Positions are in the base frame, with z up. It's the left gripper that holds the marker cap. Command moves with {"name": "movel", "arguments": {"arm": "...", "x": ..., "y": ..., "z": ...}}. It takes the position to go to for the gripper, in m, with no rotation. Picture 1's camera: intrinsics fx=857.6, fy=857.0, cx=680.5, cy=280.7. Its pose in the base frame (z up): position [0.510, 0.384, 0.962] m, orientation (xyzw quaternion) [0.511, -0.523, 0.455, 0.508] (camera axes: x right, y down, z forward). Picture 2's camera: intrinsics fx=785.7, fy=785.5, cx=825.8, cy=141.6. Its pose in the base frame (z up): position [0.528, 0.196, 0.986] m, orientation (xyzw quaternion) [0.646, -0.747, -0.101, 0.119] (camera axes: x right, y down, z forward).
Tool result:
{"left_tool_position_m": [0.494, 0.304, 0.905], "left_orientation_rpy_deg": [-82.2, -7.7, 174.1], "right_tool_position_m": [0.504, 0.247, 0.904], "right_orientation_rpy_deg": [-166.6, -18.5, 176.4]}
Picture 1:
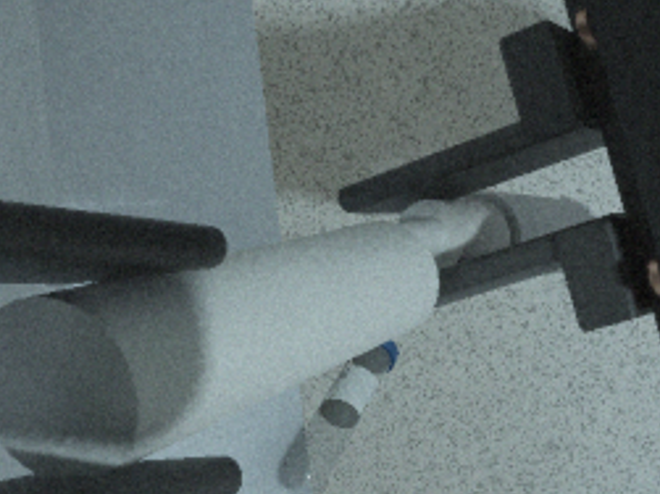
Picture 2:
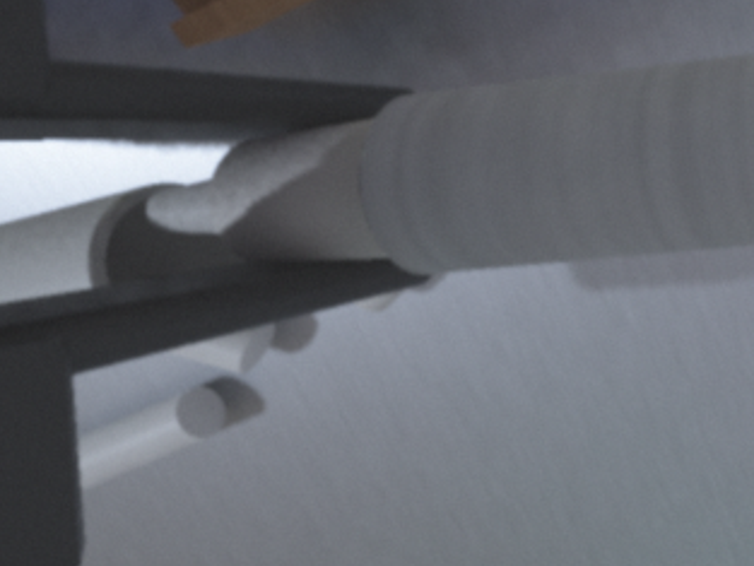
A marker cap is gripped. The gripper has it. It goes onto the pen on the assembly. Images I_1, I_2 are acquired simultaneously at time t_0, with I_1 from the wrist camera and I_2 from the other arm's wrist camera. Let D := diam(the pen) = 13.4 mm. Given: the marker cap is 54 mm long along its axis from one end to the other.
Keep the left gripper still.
{"name": "movel", "arguments": {"arm": "left", "x": 0.494, "y": 0.304, "z": 0.905}}
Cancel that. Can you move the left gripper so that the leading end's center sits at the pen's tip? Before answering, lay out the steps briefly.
Now at [0.494, 0.304, 0.905]
Move by [0.006, -0.001, 0.001]
x: 0.494 + 0.006 = 0.500
y: 0.304 - 0.001 = 0.303
z: 0.905 + 0.001 = 0.906
So: {"name": "movel", "arguments": {"arm": "left", "x": 0.500, "y": 0.303, "z": 0.906}}
